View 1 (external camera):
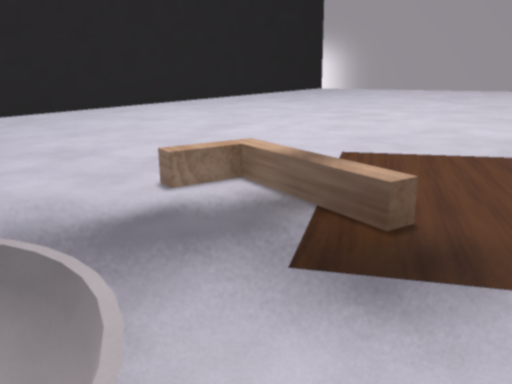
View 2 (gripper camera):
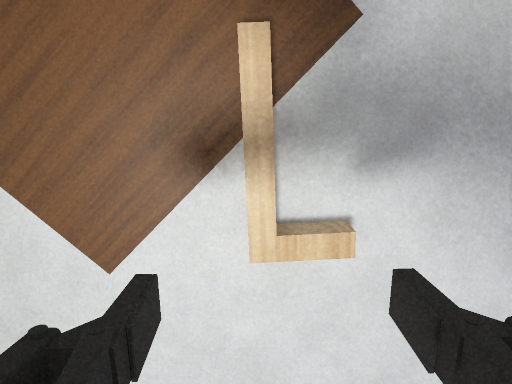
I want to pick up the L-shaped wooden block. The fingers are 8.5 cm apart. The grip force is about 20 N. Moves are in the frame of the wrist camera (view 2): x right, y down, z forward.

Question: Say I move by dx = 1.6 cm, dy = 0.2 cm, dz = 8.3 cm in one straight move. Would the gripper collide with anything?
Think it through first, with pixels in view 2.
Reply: Path of the gripper's tip: (275, 294) to (294, 257)
Height above the table: 12.9 cm to 5.0 cm
Nothing is in the way.
Answer: No
